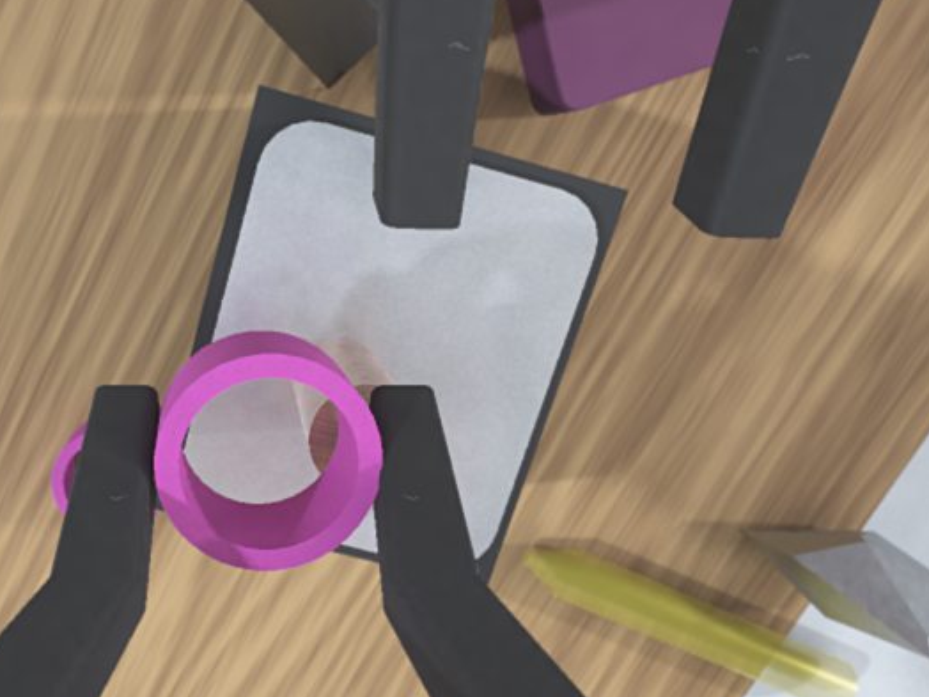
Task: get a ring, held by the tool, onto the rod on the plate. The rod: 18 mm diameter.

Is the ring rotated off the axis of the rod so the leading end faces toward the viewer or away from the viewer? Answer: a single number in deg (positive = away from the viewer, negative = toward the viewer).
-1

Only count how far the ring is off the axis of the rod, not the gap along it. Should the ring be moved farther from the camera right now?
Yes

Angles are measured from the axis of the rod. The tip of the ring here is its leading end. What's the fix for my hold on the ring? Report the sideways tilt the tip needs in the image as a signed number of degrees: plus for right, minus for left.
2°

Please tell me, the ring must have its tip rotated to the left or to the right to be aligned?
To the right.
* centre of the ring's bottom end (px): (260, 428)
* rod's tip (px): (365, 439)
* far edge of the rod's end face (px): (379, 491)
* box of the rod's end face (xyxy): [309, 384, 421, 493]
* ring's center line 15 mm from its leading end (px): (268, 461)
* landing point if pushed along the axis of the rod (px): (258, 413)
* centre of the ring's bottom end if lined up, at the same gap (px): (373, 456)
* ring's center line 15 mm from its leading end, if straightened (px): (262, 460)
